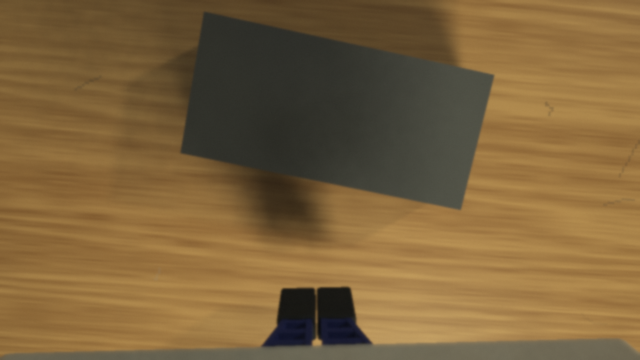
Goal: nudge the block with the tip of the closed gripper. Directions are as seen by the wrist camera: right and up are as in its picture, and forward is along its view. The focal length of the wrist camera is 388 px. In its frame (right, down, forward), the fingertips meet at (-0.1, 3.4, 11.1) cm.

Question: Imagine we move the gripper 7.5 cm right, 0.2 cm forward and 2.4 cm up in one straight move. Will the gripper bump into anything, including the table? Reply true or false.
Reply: false

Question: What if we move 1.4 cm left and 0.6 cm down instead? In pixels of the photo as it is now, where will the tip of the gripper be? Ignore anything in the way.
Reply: (266, 318)

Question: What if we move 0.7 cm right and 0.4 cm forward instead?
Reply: (341, 294)
